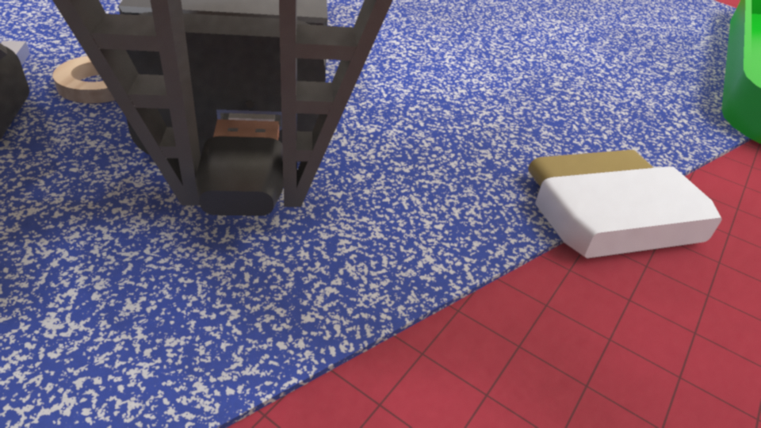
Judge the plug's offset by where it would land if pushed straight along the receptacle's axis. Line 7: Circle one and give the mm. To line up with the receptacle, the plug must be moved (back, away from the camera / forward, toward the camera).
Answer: Back, away from the camera, 2.5 mm
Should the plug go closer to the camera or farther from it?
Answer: Farther
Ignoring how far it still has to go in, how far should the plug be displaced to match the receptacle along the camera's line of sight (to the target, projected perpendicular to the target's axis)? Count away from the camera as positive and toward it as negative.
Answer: +2.5 mm
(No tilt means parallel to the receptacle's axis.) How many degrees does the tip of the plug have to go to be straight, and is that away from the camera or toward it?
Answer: 3.0°, away from the camera
